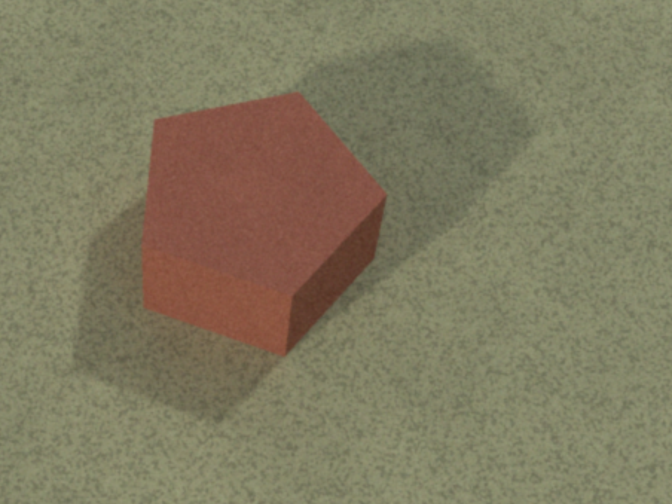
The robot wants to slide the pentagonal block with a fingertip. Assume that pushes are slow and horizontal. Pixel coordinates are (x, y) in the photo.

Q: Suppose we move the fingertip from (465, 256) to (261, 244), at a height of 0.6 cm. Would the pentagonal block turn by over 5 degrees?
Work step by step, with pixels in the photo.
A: In the photo, it goes mostly left.
The center of mass is at (252, 219). Projected to the push's height, it's at (250, 240).
The push's line passes through the center of mass.
Pushing left, through the center of mass, slides it with almost no turn.
Answer: No
